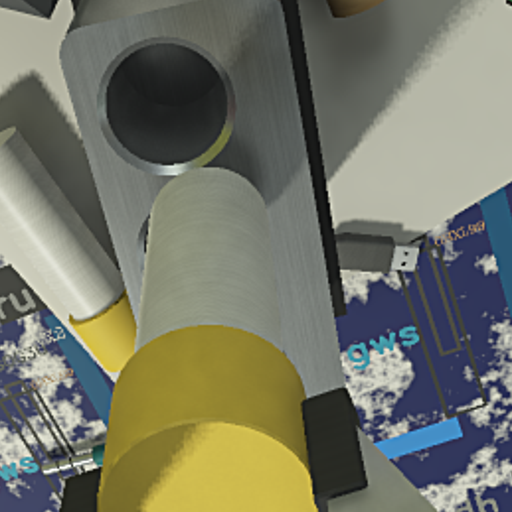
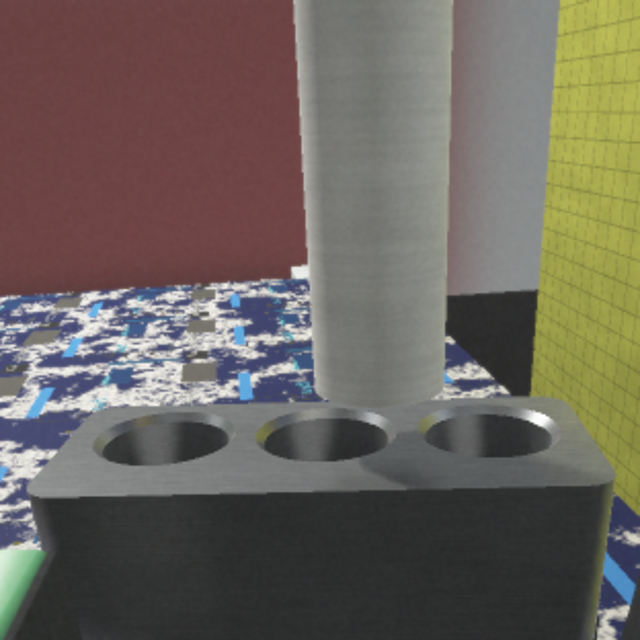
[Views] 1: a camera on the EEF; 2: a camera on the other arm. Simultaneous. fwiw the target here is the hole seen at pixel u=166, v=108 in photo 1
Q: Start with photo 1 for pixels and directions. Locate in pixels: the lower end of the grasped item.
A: (209, 224)

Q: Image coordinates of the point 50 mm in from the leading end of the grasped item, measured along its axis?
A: (209, 319)

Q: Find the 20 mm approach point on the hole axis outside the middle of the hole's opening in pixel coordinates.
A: (163, 135)

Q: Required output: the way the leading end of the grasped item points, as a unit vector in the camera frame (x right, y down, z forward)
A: [0.00, -0.57, 0.82]

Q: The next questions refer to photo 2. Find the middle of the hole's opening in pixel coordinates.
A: (488, 428)

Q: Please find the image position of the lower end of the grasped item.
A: (379, 385)

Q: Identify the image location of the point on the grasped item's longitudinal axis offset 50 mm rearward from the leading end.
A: (375, 149)

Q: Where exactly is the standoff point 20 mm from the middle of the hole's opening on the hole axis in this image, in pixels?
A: (492, 348)

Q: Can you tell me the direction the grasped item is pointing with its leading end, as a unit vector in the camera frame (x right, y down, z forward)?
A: [0.03, 0.90, 0.44]

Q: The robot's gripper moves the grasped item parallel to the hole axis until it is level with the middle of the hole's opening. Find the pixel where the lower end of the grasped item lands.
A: (380, 439)

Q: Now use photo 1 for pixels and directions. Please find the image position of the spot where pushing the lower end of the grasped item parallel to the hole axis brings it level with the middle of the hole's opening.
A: (209, 203)

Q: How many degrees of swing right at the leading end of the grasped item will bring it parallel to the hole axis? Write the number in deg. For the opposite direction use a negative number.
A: 0

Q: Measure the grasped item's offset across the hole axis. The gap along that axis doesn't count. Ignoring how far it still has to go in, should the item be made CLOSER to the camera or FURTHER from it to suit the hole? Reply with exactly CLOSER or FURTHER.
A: CLOSER

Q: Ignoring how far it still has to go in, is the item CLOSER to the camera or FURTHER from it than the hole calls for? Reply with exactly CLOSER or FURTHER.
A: FURTHER

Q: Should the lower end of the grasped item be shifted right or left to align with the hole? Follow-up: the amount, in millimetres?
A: Left, 12 mm

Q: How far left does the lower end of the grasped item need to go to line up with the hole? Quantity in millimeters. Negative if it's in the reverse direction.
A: 12

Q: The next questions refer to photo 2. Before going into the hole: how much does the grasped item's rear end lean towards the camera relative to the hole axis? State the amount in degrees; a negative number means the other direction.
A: 0
